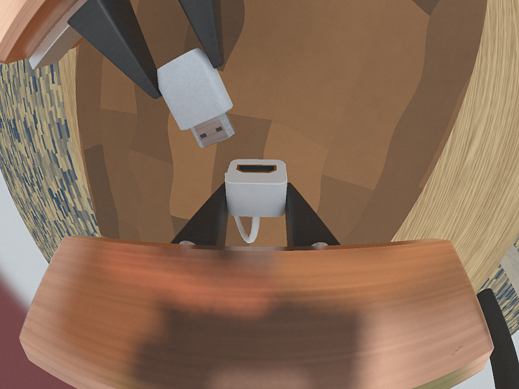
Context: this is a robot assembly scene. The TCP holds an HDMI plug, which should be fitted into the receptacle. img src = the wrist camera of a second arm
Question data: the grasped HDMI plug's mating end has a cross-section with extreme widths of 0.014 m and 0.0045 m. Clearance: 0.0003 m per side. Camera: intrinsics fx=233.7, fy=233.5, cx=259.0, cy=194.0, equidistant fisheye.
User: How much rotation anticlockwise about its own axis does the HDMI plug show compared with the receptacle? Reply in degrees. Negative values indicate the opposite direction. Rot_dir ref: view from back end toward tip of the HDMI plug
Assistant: -0.3
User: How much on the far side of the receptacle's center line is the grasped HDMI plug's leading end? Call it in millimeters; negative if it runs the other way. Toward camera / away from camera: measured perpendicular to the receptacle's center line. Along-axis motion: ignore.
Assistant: -8
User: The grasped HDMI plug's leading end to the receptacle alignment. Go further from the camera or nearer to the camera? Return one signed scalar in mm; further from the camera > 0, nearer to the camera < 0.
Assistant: 8
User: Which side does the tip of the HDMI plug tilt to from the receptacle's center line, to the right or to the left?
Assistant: right
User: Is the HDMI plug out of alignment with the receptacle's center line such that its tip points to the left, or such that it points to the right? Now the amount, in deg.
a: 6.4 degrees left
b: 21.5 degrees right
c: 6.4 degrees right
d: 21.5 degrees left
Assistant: b
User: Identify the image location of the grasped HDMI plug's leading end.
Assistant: x=217, y=140
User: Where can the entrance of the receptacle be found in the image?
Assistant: x=256, y=168
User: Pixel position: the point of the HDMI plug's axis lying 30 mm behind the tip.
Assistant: x=180, y=65
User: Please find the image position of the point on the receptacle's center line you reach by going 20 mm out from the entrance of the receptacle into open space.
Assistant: x=256, y=122
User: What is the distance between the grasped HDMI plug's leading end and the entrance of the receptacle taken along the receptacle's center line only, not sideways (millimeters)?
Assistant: 16 mm
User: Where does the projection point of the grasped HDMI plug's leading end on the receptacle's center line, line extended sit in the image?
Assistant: x=256, y=132
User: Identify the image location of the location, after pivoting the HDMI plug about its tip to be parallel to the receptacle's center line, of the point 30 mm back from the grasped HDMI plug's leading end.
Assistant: x=212, y=55
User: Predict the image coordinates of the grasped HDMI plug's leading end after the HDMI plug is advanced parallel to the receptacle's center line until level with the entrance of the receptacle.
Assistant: x=220, y=179
